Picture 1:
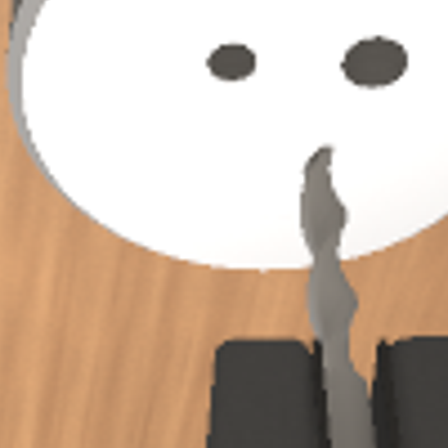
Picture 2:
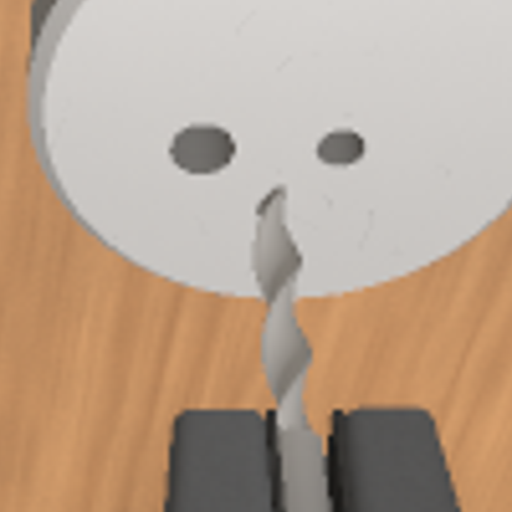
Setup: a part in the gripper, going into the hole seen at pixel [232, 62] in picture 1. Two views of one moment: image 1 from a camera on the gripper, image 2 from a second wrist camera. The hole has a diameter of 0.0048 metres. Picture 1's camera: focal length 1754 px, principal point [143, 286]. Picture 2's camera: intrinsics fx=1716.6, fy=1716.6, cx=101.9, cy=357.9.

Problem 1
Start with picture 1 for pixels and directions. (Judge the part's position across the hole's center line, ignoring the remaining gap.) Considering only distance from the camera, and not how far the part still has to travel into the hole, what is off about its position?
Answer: It is too far from the camera
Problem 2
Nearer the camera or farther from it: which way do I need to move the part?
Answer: Nearer the camera.
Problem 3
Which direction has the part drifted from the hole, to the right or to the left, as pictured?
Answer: It has drifted to the right.
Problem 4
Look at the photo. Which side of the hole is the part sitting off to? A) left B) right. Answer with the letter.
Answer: B
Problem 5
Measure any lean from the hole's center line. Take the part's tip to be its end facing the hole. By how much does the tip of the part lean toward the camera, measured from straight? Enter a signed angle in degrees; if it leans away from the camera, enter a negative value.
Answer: -3°
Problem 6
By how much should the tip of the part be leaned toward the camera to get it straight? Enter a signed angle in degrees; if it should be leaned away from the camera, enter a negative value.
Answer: 3°
